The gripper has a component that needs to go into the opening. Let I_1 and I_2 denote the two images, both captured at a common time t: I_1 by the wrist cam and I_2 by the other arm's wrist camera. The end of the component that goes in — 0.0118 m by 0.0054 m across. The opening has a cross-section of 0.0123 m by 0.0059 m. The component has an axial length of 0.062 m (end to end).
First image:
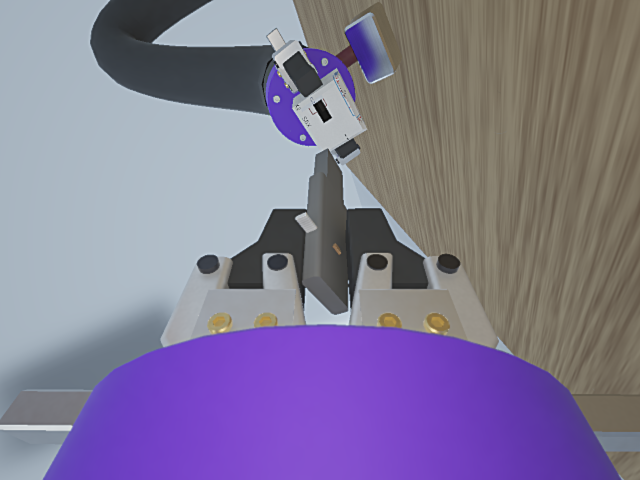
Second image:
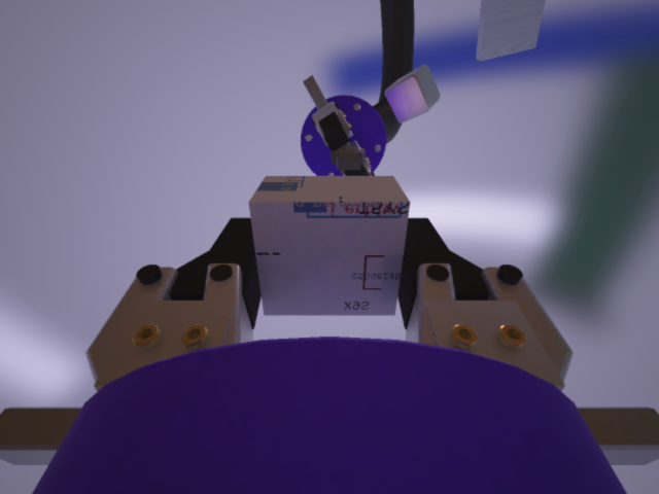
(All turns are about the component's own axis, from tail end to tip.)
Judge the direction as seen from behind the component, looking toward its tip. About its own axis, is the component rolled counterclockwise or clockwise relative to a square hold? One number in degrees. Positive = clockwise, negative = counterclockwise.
-29
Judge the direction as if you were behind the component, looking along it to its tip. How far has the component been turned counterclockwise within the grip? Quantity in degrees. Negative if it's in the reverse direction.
29
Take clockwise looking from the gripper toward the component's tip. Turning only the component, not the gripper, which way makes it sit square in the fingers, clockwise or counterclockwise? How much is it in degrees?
29° clockwise
